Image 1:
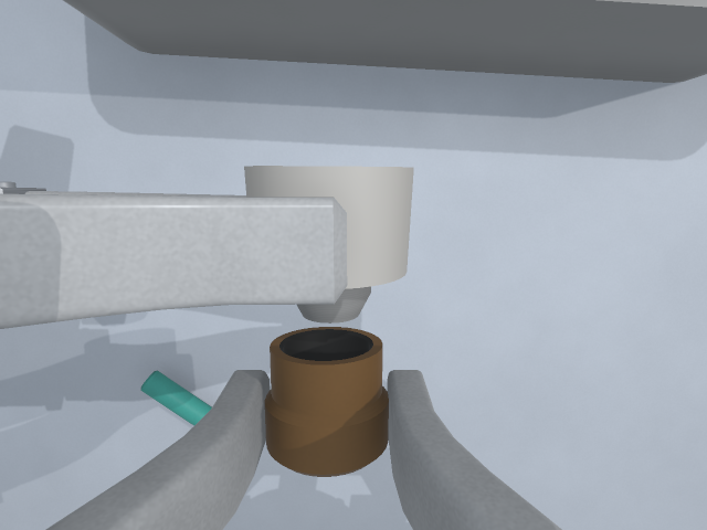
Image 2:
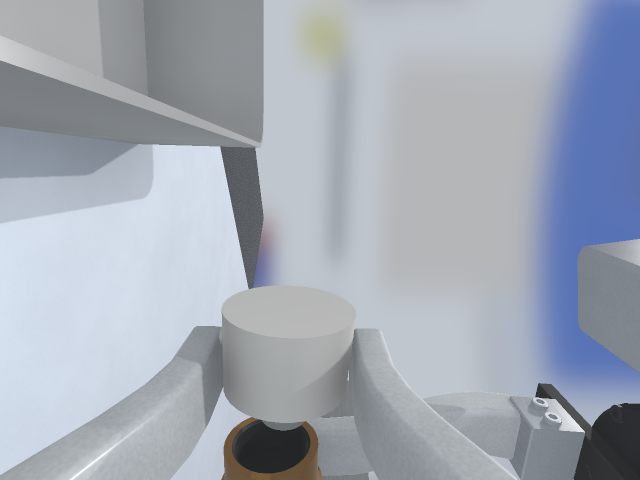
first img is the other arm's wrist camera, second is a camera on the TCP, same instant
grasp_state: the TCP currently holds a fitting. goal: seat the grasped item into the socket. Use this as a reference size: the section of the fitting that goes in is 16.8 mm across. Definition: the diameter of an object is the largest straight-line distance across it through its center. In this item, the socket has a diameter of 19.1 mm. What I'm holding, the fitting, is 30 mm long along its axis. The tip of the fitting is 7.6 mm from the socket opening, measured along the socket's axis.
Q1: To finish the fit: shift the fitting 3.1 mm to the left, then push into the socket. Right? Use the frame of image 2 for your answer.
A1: Not yet. Tilt the fitting's rear end 3° to the left, pivoting on its tip. Then make that move, and slide it straight in.

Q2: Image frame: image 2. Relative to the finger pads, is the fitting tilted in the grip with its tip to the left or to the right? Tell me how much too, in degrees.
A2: 3° left
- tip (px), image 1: (330, 313)
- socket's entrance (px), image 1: (326, 343)
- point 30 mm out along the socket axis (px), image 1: (325, 205)
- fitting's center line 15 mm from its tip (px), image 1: (330, 242)
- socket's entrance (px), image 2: (271, 442)
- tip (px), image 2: (283, 414)
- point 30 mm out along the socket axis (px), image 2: (270, 338)
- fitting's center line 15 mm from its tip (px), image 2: (286, 363)
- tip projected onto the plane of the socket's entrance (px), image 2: (283, 439)
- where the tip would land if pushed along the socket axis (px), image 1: (331, 348)
